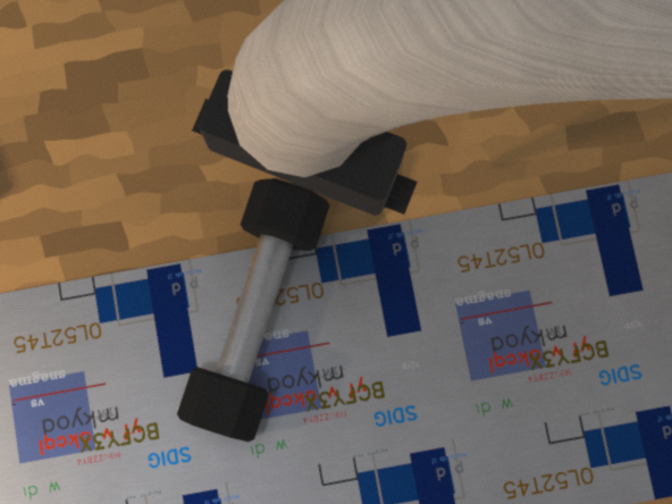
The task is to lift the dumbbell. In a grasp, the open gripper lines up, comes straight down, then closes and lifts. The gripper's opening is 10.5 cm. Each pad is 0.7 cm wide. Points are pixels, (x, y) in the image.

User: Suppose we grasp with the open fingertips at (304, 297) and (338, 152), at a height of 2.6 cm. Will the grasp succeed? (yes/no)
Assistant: no
